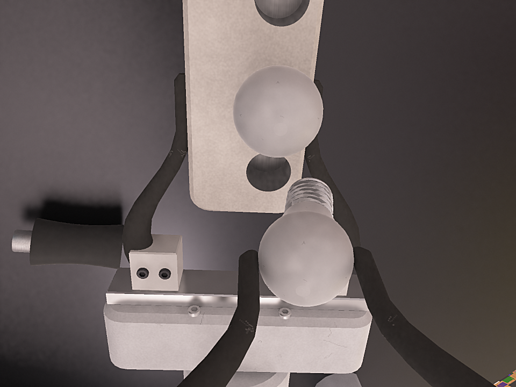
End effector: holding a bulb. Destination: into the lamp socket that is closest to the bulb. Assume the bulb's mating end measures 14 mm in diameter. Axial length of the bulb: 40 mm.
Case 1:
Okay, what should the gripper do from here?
Tilt the bulb's rear end 9° right, pivoting on its leading end. Shift the bulb 11 mm left and 5 mm towards the camera. Then push it straight in.
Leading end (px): x=309, y=196
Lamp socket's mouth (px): x=268, y=172
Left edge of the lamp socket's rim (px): x=246, y=176
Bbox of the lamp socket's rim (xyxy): [246, 152, 291, 191]
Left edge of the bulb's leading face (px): x=287, y=198
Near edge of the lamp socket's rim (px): x=264, y=152
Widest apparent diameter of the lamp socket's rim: 45 px
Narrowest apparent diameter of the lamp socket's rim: 39 px
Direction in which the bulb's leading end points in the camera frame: [0.14, -0.53, 0.84]
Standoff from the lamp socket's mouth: 11 mm
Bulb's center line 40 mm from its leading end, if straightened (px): x=332, y=290
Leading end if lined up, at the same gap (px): x=270, y=189
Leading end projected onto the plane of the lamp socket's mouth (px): x=305, y=179
